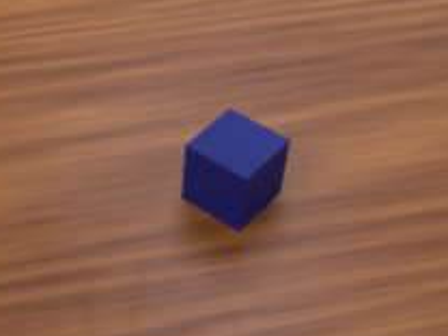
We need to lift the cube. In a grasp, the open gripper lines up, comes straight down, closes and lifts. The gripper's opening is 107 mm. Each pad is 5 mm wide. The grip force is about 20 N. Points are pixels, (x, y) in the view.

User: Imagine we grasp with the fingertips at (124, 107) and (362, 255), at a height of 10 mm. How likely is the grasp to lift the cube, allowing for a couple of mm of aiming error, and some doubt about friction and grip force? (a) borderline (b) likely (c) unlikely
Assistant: b
